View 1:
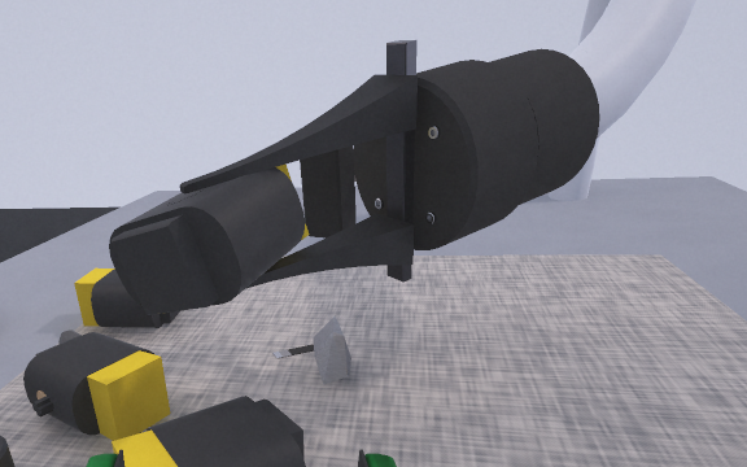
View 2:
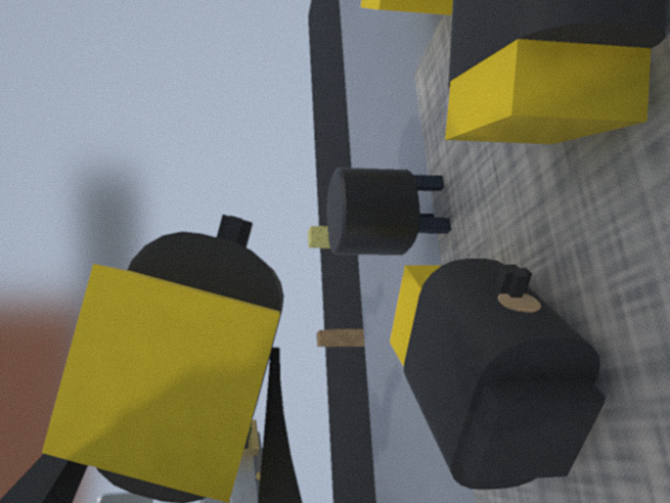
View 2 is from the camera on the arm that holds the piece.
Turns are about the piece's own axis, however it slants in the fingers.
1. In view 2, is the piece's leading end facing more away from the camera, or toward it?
Away
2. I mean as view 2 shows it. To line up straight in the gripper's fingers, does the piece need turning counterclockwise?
Yes
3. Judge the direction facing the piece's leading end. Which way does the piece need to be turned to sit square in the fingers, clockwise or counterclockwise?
Clockwise
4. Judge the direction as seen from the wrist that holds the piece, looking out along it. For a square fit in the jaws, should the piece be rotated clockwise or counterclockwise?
Counterclockwise
